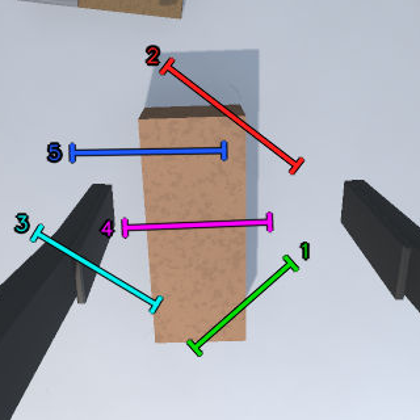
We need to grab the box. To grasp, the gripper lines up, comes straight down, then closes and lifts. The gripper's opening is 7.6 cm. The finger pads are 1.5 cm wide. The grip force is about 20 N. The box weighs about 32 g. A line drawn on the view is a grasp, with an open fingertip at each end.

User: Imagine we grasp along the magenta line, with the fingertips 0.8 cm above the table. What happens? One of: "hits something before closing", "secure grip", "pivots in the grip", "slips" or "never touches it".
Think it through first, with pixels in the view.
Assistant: Open fingertips: (125, 227) and (269, 222)
Way in: clear.
The fingers overlap it by 1.4 cm from their tips.
Width at the pads: 4.7 cm
Once gripped, the pads press on it head-on.
Weight: about 32 g
Center of mass: (196, 227), 0.1 cm horizontally from the middle of where it's gripped
The pads can hold that.
Answer: secure grip
